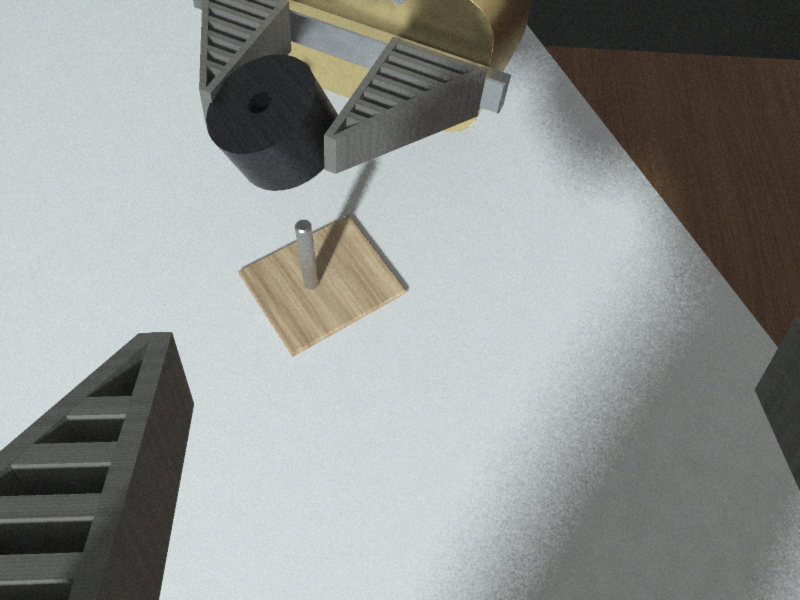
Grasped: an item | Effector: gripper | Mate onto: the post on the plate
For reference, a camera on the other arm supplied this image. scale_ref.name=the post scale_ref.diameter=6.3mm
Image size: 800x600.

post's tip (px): (302, 225)
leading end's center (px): (289, 143)
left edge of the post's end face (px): (296, 225)
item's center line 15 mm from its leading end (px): (267, 113)
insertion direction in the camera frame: [-0.04, 0.48, 0.87]
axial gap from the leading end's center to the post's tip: 51 mm
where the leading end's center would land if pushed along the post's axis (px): (303, 235)
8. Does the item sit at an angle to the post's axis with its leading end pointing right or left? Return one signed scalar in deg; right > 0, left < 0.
20.4
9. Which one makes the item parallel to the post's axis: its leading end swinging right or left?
left
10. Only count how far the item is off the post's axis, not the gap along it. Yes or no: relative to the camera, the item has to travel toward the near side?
No
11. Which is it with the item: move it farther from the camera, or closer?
Move it farther from the camera, 5 mm.
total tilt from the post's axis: 20.4°
